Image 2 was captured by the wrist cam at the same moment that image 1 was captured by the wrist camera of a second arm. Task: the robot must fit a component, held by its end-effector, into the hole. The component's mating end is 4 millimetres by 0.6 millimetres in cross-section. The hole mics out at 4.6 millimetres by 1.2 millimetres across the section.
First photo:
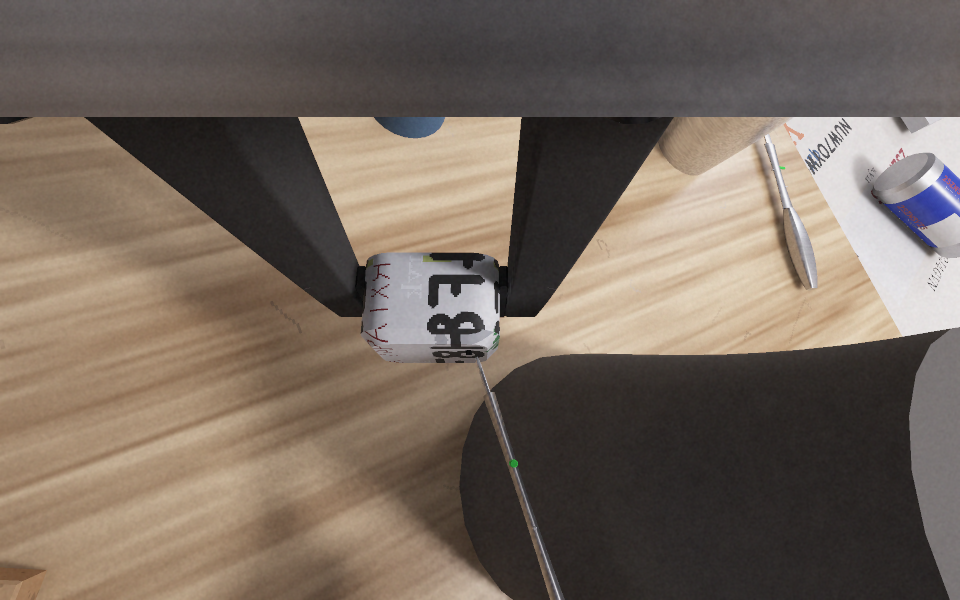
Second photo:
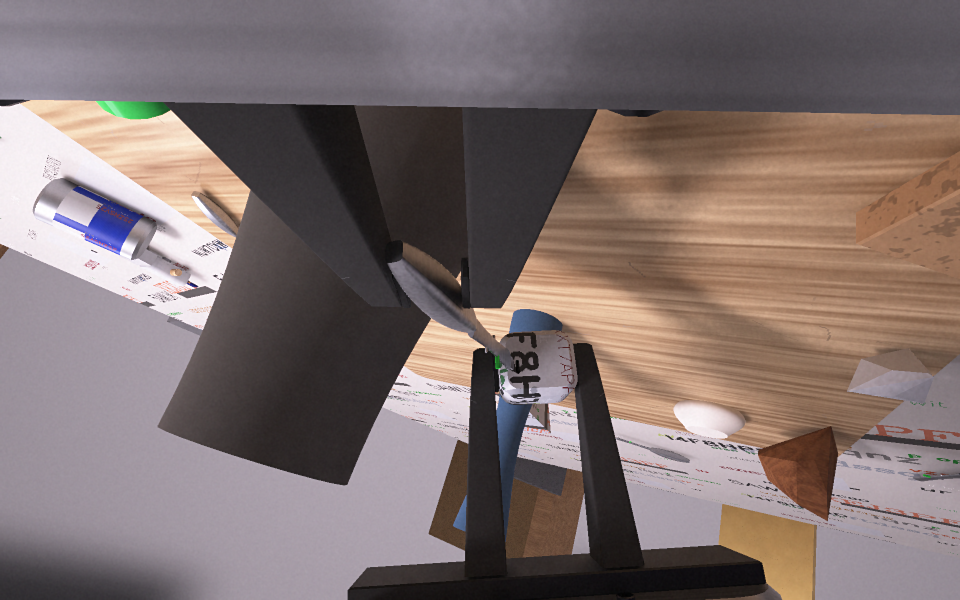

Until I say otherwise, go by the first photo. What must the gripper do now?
Tilt the component's tail end 18 degrees left, pivoting on its tip. Move the component 1.4 mm left. Then push it straight in.
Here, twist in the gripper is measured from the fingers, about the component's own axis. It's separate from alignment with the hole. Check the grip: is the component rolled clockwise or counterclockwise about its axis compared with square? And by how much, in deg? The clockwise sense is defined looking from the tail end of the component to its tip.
counterclockwise, 4 degrees
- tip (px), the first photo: (476, 358)
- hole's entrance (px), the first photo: (468, 352)
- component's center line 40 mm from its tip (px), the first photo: (555, 593)
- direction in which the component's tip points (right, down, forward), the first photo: [-0.32, -0.90, 0.29]
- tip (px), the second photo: (513, 364)
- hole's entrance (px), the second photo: (517, 366)
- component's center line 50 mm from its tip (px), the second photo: (458, 312)
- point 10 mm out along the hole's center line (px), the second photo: (520, 358)
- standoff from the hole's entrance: 1.0 mm
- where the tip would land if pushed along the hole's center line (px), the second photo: (513, 365)
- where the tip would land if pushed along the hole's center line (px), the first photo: (476, 353)
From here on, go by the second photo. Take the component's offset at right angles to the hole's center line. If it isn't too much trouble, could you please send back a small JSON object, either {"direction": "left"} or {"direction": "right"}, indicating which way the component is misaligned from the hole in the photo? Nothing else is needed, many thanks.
{"direction": "left"}
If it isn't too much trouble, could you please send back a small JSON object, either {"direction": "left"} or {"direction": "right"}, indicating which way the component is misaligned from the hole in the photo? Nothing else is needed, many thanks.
{"direction": "left"}
